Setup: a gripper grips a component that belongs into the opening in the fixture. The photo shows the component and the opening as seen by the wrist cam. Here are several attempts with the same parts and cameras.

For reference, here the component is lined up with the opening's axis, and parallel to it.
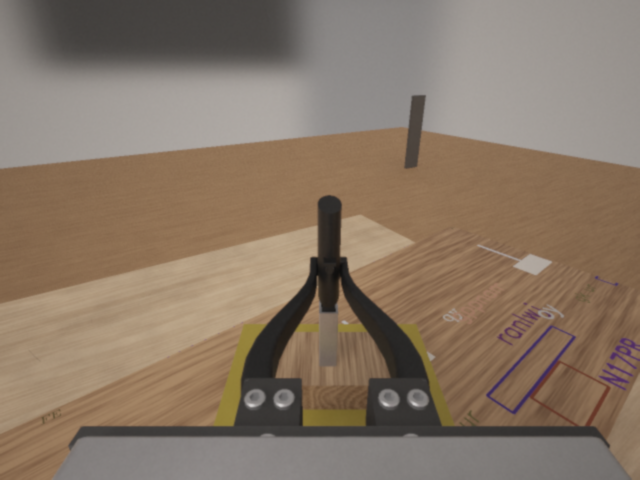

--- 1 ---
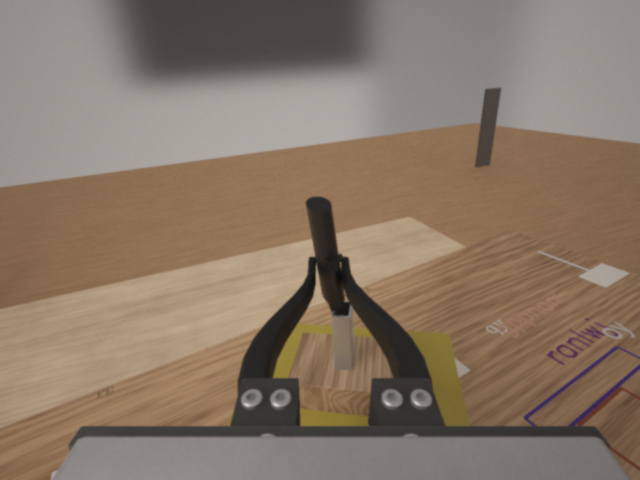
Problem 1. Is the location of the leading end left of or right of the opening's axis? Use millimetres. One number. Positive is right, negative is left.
-4.2

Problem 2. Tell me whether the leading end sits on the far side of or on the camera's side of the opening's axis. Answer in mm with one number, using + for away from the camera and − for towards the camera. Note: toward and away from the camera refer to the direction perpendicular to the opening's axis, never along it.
0.8

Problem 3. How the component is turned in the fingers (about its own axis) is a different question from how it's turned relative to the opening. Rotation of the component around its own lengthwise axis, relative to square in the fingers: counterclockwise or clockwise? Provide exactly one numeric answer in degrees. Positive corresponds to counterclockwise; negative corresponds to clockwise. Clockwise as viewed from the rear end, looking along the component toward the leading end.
13.0

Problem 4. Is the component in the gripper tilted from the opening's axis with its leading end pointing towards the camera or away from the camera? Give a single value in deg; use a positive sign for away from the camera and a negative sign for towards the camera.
-0.5

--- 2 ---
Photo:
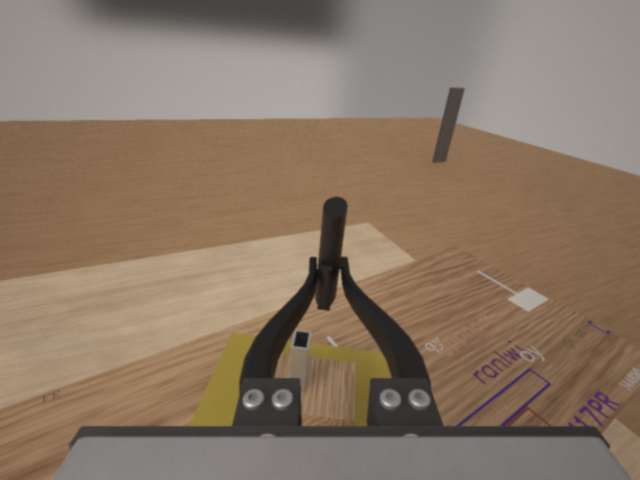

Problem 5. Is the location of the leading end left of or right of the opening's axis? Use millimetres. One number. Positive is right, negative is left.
11.4

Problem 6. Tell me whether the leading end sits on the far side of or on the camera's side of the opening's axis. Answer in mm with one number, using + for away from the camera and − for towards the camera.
0.6

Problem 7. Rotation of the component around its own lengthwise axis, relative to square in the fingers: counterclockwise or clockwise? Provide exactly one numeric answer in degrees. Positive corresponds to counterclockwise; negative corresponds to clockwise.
-8.5

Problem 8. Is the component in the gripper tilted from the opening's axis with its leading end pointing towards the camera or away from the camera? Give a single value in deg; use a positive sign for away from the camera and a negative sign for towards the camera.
0.0

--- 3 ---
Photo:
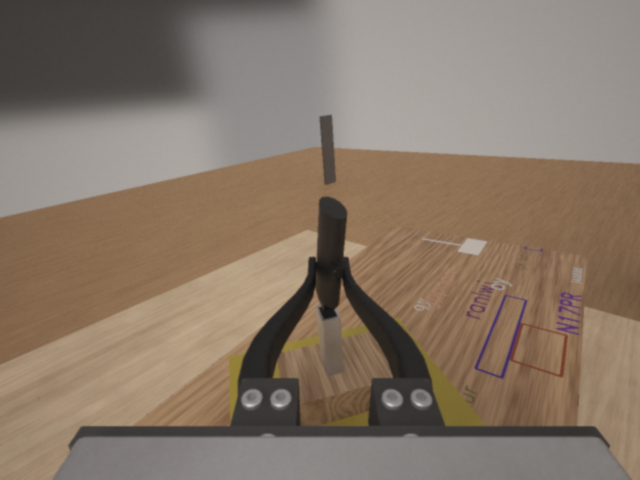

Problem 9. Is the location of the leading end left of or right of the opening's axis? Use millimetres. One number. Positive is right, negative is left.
-0.4

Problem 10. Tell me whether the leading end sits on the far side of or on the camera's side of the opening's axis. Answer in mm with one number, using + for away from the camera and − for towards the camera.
3.9

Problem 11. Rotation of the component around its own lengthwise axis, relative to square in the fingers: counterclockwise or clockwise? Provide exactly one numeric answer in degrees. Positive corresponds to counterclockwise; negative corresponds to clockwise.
16.2

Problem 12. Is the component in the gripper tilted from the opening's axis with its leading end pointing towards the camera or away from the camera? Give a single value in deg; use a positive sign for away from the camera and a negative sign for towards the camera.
7.6

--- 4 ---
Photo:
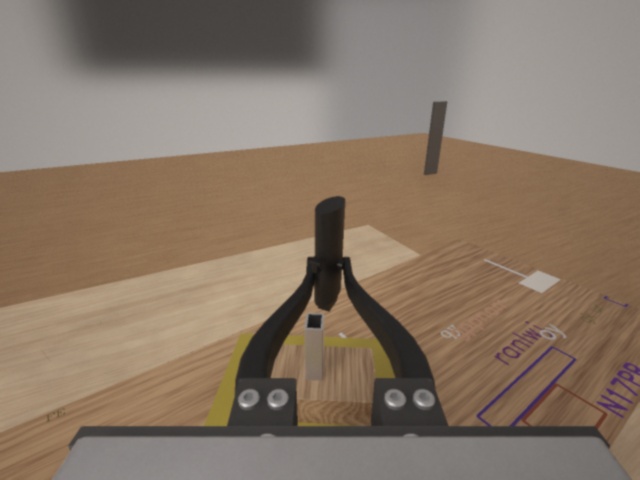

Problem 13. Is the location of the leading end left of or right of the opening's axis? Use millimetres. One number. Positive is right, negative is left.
7.4

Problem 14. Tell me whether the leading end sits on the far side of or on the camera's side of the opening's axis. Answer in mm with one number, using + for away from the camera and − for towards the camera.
-0.3

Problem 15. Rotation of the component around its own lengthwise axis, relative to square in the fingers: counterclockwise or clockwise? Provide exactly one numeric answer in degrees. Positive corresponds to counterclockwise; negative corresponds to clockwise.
-24.9

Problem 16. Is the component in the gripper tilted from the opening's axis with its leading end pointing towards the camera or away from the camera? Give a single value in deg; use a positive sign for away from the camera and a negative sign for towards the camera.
1.6

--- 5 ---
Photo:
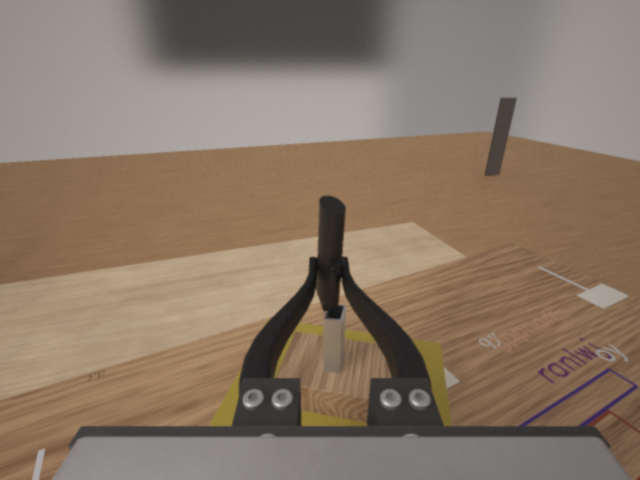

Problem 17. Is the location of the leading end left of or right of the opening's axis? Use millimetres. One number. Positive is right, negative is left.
-4.6

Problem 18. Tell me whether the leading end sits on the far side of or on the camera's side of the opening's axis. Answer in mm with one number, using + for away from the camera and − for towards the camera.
1.5

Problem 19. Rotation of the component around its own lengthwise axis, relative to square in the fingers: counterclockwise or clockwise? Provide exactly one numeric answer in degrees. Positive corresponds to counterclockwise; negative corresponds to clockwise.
11.9

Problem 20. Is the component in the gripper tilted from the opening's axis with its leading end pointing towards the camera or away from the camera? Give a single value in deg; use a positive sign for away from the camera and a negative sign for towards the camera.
0.6

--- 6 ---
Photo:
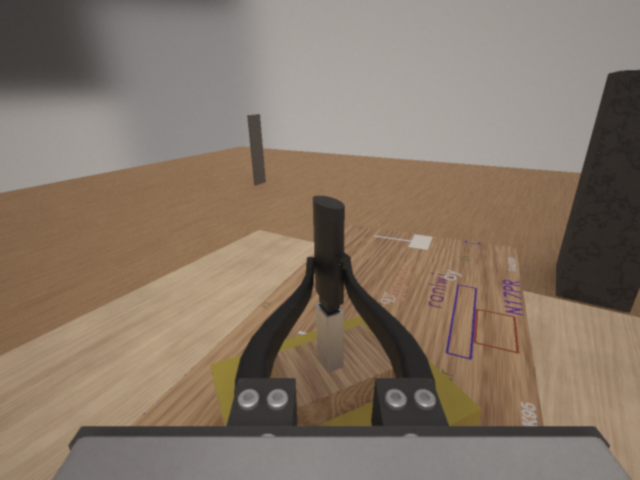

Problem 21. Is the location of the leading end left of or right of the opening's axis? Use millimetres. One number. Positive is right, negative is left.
0.0

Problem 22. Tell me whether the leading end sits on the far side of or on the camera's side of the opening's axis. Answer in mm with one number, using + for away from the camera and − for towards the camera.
0.2

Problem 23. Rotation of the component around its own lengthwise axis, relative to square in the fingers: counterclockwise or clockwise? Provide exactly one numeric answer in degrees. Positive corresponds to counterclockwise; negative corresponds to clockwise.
26.1

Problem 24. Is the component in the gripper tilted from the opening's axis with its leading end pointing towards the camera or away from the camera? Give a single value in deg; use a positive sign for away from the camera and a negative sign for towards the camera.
-0.4

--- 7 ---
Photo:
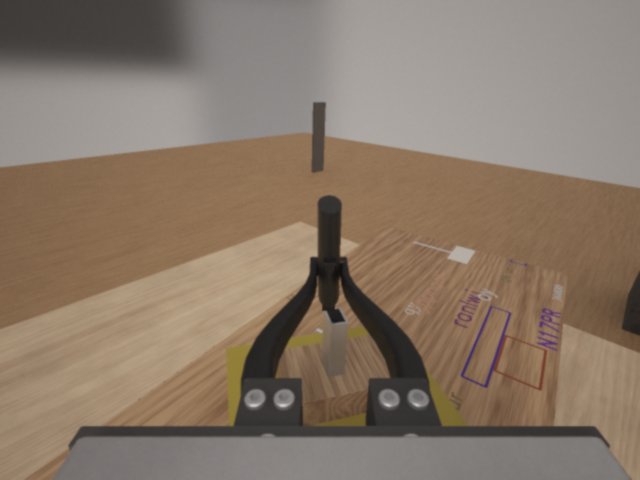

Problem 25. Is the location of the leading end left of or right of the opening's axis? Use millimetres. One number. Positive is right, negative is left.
-4.4

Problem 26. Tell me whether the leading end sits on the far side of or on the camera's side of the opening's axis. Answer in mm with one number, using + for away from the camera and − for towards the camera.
-0.5

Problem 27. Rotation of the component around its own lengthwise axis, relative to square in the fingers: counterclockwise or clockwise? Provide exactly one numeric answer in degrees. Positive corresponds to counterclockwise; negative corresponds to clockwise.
0.0

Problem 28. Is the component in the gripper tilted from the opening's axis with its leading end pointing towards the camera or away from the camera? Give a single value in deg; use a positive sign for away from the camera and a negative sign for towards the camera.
1.1
